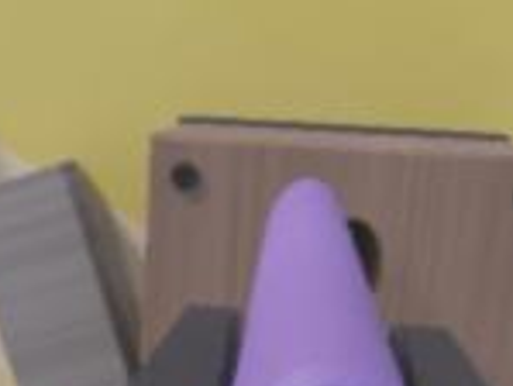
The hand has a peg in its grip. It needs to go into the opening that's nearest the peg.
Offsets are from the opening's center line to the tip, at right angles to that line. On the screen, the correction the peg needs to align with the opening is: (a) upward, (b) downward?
(b) downward
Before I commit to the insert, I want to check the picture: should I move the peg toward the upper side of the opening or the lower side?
Move it toward the lower side in the picture.
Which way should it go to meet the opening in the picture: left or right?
Right
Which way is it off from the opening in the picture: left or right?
Left
